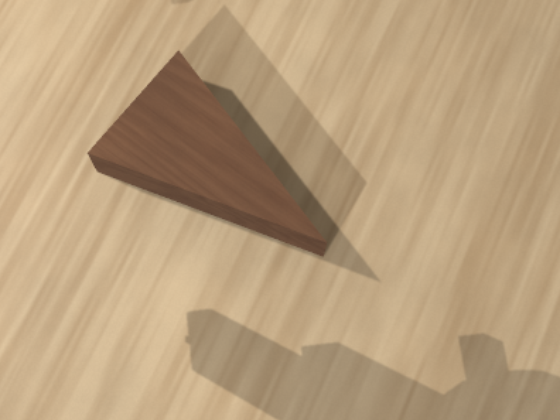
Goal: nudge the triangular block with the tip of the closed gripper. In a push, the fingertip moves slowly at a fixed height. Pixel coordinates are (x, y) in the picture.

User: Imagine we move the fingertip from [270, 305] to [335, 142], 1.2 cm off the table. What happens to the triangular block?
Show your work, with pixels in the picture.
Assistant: In the picture, it goes mostly up.
The center of mass is at [198, 156].
The push's line passes right of the center of mass.
Pushing up, right of the center of mass, turns it counterclockwise.
Answer: It slides, and turns counterclockwise by about 45° (seen from above).
